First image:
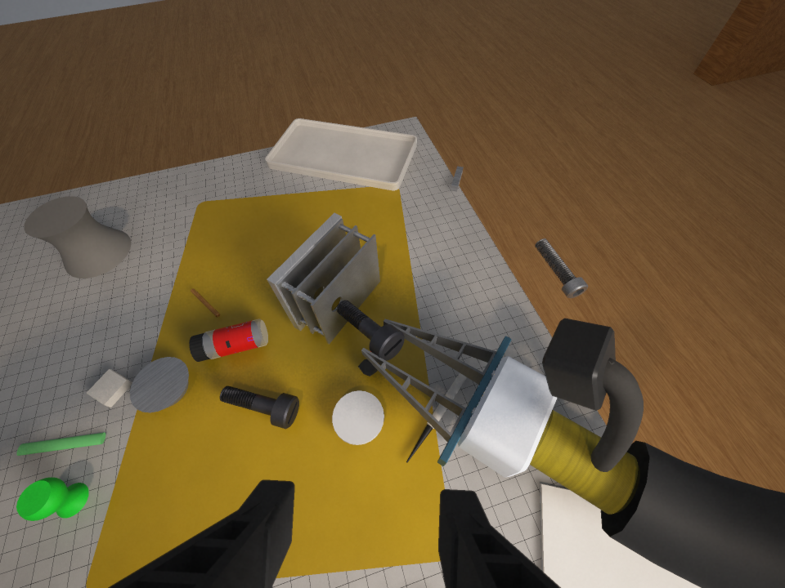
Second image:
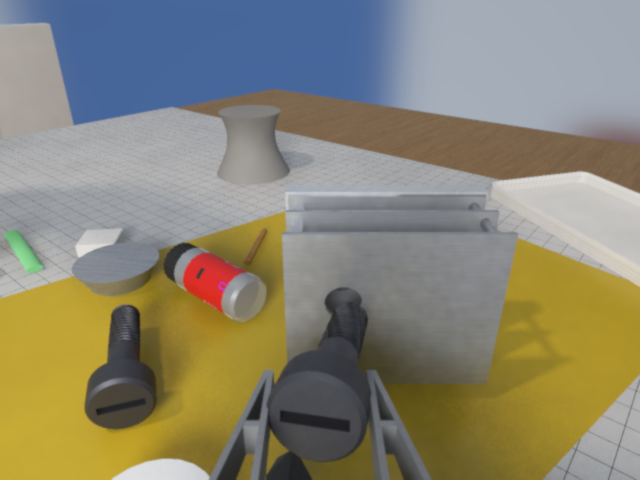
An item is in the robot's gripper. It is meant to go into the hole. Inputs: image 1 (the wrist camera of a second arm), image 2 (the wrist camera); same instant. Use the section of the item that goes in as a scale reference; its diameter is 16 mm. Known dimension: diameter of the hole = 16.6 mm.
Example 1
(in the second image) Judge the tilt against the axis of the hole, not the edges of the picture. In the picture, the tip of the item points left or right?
right
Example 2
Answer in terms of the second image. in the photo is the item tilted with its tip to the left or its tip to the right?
right
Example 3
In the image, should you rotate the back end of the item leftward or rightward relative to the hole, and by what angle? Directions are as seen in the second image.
Rightward, 10.5°
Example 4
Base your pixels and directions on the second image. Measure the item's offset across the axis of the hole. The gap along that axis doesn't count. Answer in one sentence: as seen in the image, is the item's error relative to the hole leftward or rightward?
Its error is rightward.
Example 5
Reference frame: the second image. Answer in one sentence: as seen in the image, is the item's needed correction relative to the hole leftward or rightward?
Its needed correction is leftward.
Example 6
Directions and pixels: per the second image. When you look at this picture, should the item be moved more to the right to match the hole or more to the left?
left
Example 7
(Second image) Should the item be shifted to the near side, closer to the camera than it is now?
Yes
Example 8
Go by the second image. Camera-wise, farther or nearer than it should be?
Farther
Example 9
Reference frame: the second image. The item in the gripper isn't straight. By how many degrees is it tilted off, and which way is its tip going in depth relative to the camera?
13.1°, tip away from the camera
